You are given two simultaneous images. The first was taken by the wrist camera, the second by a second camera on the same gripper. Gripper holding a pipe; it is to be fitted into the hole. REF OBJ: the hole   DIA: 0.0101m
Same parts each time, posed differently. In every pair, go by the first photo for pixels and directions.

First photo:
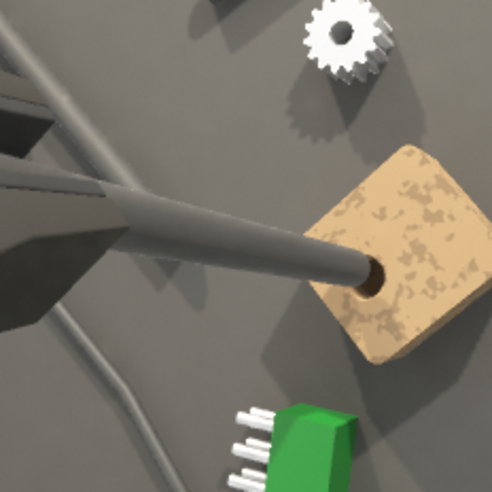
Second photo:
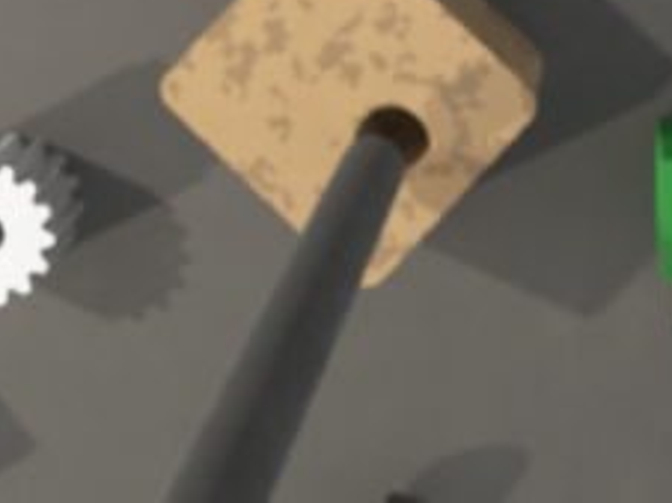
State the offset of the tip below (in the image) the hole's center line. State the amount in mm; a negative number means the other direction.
-2.0
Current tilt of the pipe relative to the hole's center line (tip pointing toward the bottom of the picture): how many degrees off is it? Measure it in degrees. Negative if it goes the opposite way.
3
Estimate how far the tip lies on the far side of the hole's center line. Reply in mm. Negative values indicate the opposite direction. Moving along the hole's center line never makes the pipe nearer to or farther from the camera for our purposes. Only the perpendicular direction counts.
1.1
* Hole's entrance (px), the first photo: (363, 277)
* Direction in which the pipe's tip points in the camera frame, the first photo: [0.48, 0.12, 0.87]

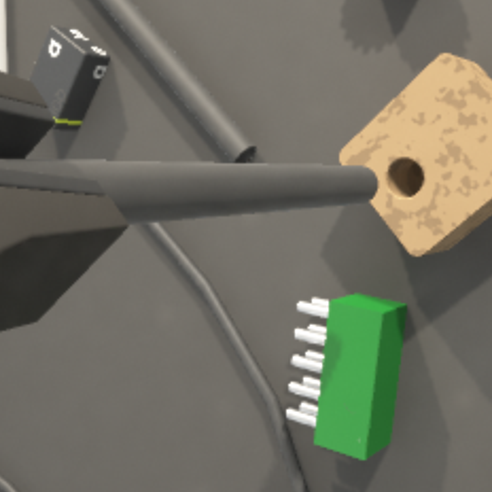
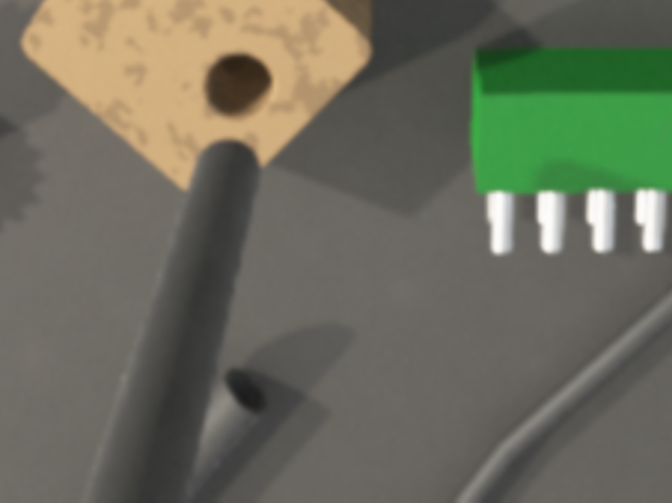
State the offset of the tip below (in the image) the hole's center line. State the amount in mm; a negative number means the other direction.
1.4
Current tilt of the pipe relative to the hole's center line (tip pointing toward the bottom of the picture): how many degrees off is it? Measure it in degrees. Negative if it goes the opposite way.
0
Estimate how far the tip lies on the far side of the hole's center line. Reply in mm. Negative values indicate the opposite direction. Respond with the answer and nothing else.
-0.6
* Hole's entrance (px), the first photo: (404, 178)
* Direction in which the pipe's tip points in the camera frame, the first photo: [0.51, -0.06, 0.86]

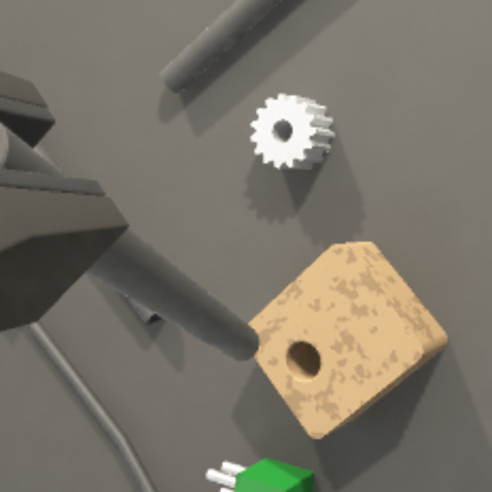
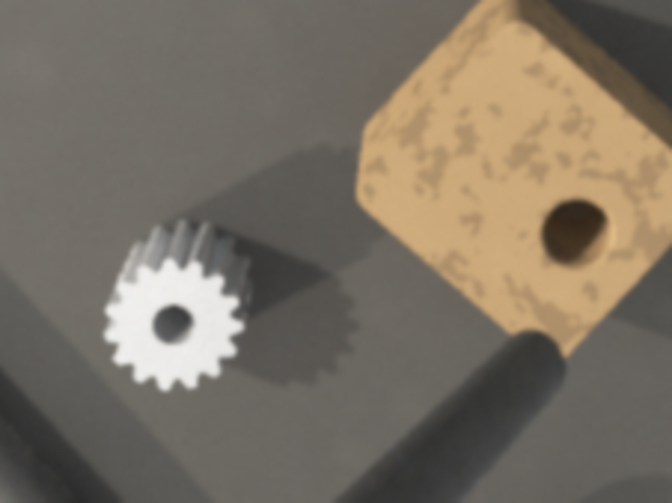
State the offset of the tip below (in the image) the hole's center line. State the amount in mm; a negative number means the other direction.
-8.7
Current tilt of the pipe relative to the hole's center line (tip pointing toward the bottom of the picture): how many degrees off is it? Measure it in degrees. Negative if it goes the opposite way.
12
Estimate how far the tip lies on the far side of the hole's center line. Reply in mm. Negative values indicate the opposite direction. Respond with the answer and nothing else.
0.2
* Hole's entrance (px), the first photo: (302, 361)
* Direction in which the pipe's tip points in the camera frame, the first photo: [0.24, 0.29, 0.93]

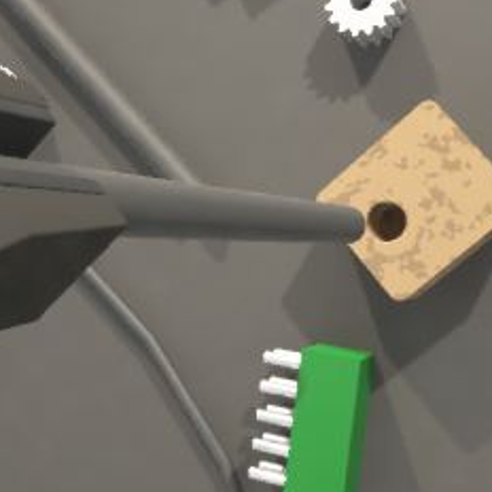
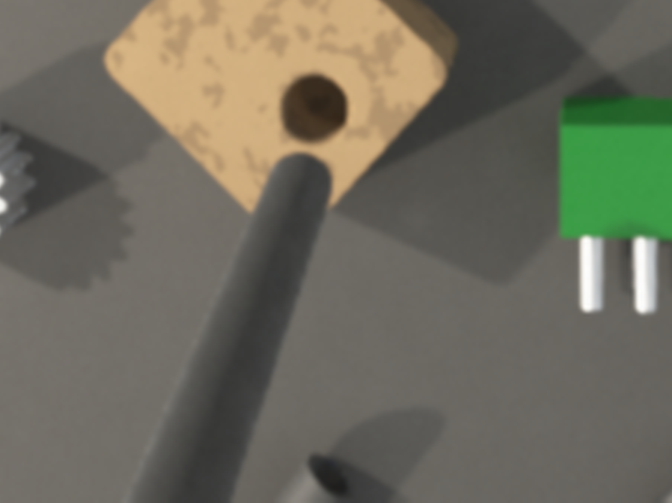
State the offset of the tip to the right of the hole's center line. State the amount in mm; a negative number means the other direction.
-3.9
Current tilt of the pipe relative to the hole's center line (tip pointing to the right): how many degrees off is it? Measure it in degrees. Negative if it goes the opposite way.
7
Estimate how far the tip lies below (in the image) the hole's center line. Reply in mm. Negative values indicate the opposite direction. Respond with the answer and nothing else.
2.0
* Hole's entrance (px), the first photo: (386, 222)
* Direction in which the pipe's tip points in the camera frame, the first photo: [0.48, 0.02, 0.88]

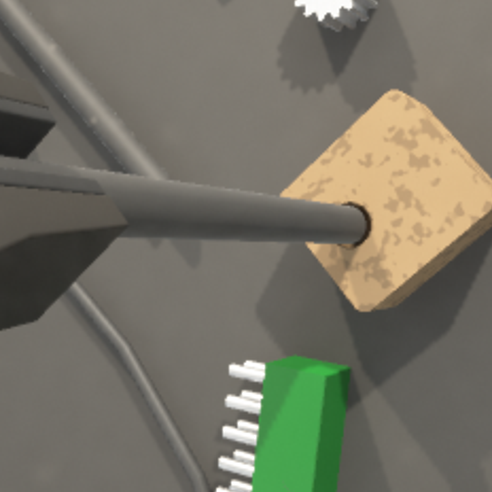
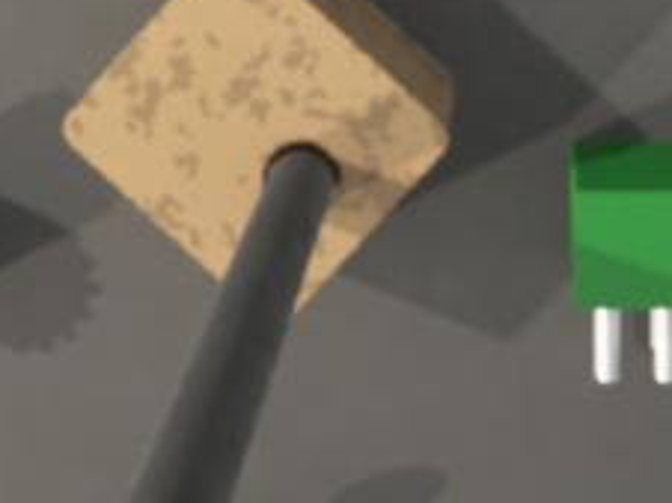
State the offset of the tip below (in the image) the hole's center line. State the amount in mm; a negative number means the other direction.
0.0
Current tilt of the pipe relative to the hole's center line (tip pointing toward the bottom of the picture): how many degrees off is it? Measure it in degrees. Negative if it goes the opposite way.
0
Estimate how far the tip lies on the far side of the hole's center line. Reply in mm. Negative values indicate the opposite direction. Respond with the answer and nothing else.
0.0
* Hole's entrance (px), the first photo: (349, 225)
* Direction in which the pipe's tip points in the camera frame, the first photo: [0.48, 0.02, 0.88]

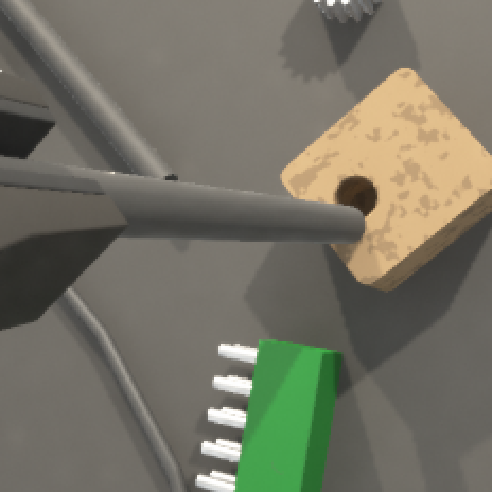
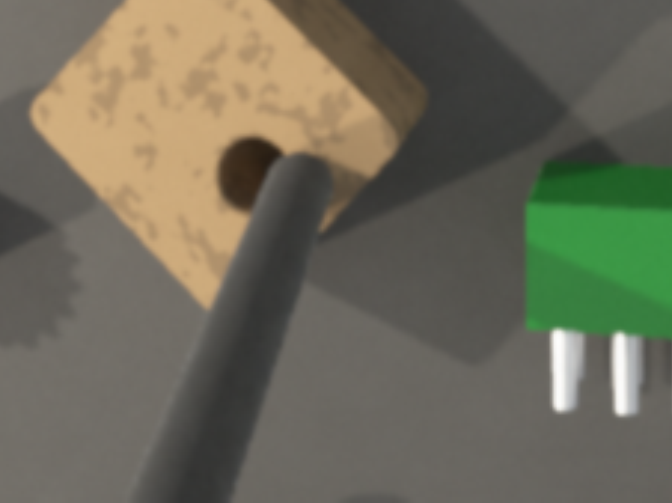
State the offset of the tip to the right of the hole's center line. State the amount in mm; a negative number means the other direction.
-1.6
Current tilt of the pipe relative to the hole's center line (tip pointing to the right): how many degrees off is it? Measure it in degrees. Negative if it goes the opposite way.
5
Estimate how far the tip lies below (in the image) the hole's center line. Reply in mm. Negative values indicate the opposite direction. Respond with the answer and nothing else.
6.2
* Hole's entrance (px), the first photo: (355, 198)
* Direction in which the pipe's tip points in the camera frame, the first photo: [0.48, 0.02, 0.88]
